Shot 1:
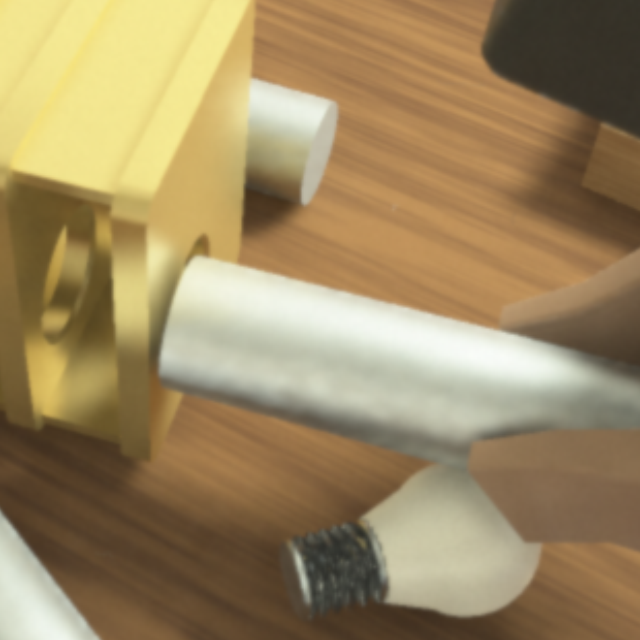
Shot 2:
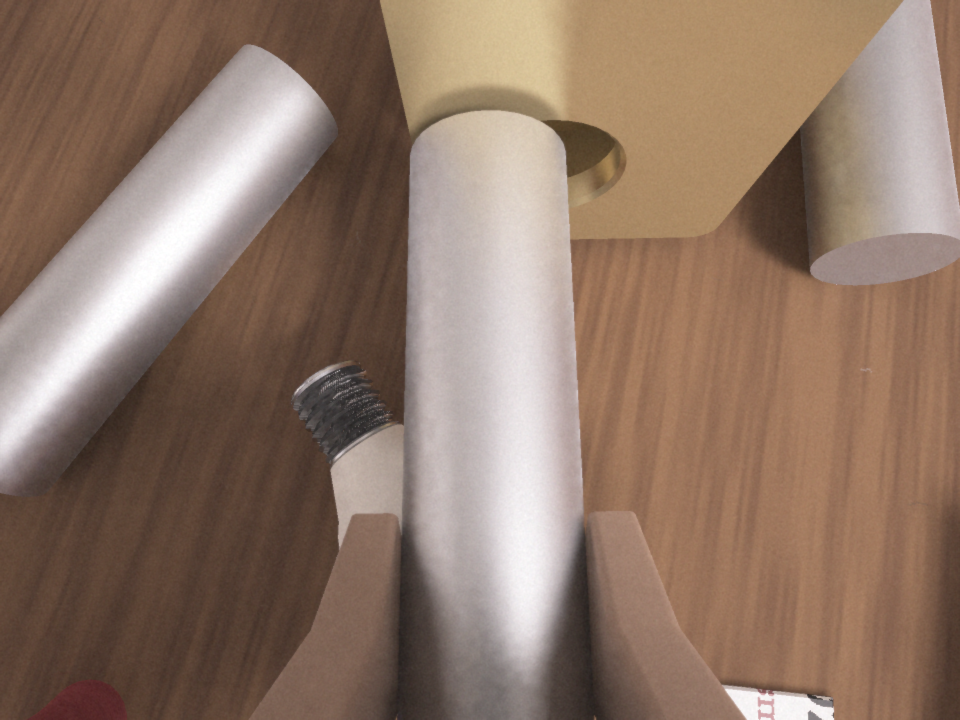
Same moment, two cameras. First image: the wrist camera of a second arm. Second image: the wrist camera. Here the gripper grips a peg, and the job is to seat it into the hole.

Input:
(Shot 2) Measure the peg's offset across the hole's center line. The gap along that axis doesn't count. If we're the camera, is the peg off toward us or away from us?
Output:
toward us
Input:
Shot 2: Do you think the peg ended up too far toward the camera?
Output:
Yes
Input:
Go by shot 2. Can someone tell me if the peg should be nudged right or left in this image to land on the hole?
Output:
It should be nudged right.
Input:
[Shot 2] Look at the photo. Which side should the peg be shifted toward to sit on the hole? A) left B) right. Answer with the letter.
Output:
B
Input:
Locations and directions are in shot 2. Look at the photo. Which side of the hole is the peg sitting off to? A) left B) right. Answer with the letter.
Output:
A
